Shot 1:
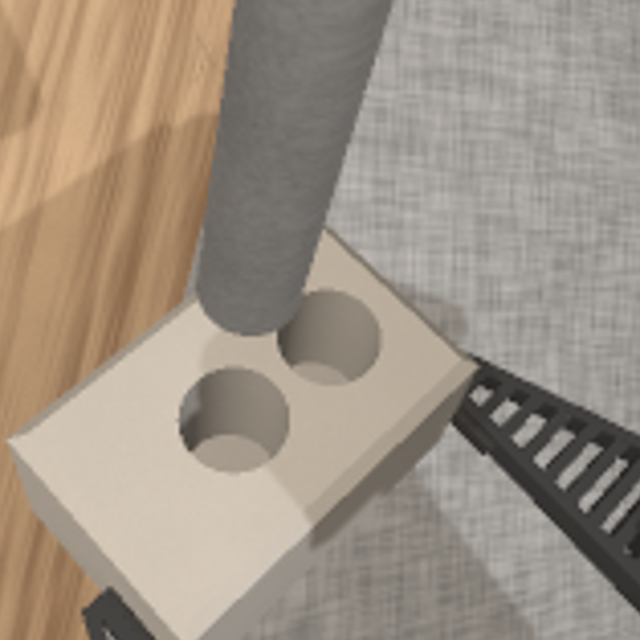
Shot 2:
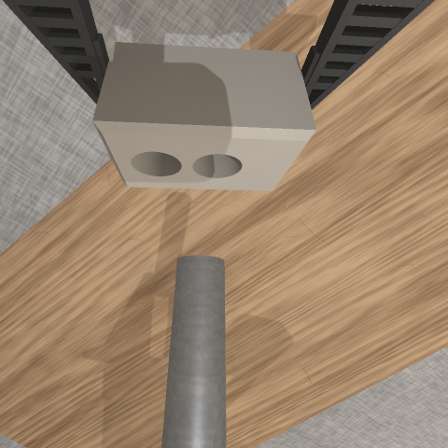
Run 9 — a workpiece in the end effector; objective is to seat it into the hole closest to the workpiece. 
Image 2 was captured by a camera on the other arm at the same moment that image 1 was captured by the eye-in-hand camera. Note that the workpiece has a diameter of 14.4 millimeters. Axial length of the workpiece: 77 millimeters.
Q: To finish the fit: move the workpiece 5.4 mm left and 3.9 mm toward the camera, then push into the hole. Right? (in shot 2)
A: Not yet. That move goes the wrong way. Tilt the workpiece's back end 3° away from the camera, pivoting on its tip. Move the workpiece 5.4 mm right and 3.9 mm toward the camera. Then push it straight in.
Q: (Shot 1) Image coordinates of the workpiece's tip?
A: [249, 288]
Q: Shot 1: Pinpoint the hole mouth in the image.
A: [234, 418]
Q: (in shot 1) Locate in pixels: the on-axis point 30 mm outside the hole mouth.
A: [242, 333]
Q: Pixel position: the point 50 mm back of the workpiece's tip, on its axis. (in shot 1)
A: [300, 55]
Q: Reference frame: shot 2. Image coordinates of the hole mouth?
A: [217, 167]
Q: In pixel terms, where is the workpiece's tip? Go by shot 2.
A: [200, 260]
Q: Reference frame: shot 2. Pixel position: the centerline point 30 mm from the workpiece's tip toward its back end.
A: [196, 389]
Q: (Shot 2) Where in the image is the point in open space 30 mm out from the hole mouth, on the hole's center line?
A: [219, 257]
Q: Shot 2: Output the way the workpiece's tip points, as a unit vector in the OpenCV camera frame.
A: [0.03, -0.85, 0.53]
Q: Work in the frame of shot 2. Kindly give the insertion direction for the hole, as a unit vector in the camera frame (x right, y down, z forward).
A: [0.01, -0.87, 0.49]
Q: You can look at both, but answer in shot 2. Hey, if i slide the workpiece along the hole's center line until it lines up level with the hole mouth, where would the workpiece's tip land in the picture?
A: [201, 172]
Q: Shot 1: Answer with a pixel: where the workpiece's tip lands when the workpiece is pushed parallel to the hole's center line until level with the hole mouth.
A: [240, 379]
